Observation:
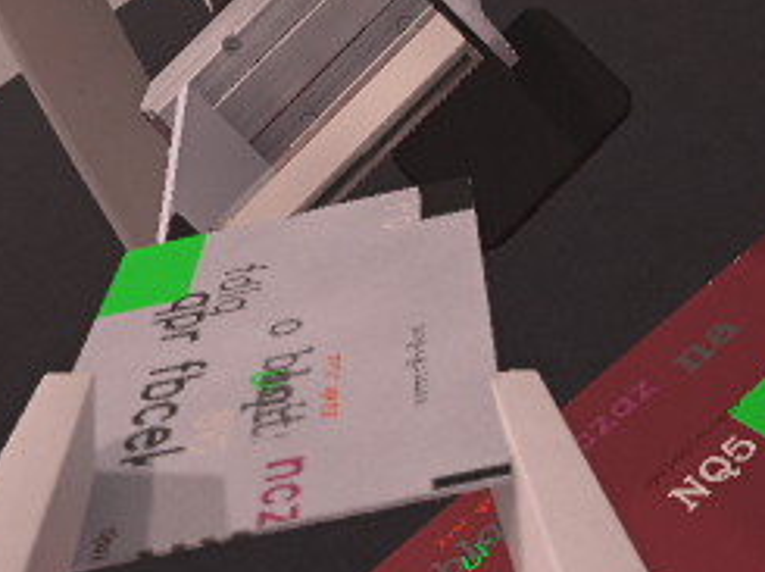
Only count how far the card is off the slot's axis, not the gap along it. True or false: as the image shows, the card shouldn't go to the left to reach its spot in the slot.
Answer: True
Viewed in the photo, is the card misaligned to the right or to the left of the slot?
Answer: Left
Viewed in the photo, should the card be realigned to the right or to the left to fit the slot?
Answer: Right
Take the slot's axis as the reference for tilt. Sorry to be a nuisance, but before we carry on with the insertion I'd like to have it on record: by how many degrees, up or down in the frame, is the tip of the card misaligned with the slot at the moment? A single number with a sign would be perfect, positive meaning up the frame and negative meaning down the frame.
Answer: +5°
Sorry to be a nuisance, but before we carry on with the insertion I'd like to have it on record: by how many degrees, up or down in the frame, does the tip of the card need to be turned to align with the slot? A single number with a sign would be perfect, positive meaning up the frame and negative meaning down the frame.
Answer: -5°
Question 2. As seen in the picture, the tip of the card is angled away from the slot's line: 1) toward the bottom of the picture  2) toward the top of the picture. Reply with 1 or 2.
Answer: 2
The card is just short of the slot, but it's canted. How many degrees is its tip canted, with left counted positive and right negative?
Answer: -4°
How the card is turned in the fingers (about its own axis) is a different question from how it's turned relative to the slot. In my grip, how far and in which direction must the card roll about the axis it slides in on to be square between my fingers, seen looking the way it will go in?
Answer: 14° clockwise
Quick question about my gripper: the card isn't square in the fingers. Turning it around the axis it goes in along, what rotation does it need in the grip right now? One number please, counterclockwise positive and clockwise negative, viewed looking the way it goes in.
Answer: -14°
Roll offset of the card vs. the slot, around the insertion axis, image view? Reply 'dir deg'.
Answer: cw 31
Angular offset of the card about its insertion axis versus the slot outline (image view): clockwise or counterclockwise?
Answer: clockwise
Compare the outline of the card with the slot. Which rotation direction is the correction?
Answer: Counterclockwise
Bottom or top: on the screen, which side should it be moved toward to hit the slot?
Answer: top
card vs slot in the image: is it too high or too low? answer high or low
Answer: low
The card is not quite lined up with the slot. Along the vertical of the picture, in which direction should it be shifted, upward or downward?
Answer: Upward
